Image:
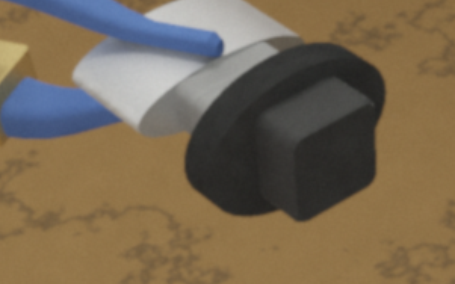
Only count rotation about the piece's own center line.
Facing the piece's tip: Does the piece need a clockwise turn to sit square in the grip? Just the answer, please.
No
